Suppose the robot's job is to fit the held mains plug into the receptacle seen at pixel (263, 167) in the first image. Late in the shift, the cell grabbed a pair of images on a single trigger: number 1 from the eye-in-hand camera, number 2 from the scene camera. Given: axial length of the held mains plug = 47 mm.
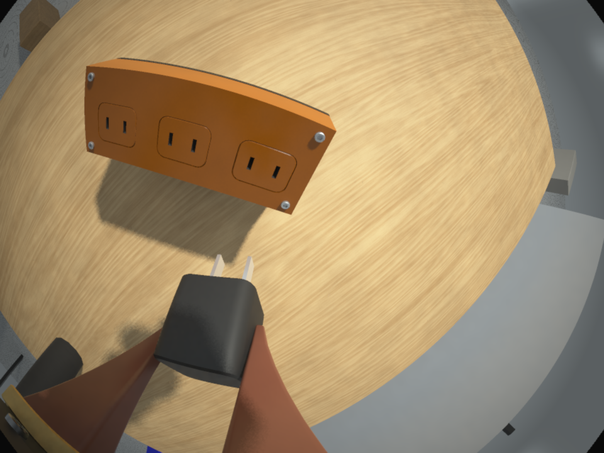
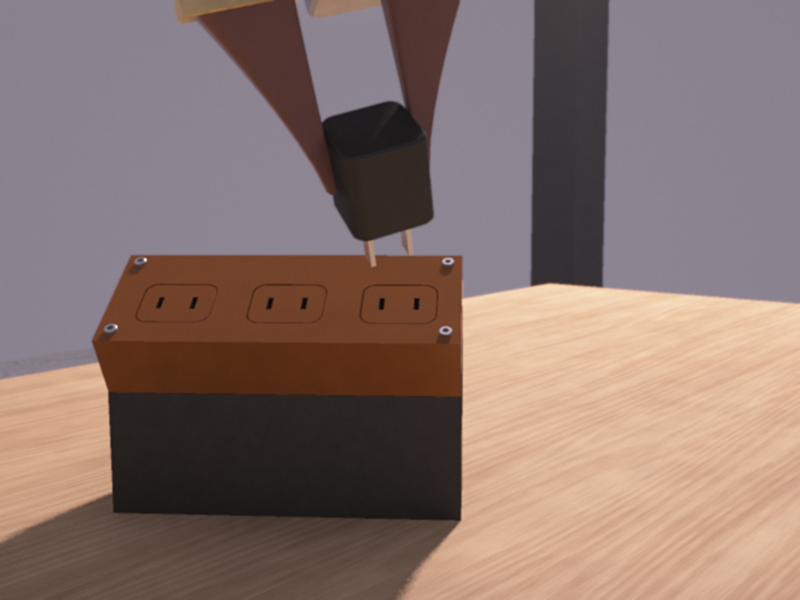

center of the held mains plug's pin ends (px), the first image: (236, 259)
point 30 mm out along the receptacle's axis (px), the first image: (253, 207)
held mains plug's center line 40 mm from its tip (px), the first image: (210, 357)
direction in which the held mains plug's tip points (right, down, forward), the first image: [0.04, -0.66, 0.75]
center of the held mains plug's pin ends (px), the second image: (389, 256)
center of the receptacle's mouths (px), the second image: (399, 303)
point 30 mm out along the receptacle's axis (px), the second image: (395, 236)
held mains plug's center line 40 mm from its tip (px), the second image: (374, 148)
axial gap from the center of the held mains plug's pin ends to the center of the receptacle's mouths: 38 mm
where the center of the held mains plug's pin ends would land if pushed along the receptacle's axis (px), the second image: (394, 344)
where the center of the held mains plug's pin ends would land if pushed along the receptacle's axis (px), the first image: (250, 202)

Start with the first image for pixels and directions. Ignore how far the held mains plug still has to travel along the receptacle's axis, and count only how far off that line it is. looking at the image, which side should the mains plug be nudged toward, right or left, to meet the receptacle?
right

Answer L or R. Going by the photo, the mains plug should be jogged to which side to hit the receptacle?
R

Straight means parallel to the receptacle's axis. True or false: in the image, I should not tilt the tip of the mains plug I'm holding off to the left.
False

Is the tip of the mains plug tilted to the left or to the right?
The tip is tilted to the right.

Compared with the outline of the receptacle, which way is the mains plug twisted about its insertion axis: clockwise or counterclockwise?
It's twisted counterclockwise.

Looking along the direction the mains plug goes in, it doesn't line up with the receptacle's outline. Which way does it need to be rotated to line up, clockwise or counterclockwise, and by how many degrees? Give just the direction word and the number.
clockwise 24

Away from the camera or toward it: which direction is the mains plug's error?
Away from the camera.

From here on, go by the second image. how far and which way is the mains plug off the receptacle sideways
2 mm left

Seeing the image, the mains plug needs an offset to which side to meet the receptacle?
The right
